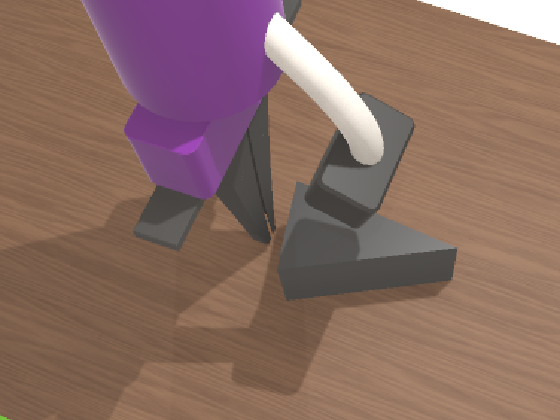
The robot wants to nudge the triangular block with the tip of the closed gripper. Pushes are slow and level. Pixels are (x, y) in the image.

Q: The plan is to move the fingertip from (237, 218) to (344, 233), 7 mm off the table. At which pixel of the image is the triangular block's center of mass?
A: (345, 249)

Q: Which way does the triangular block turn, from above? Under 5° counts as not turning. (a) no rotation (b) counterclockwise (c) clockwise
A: c
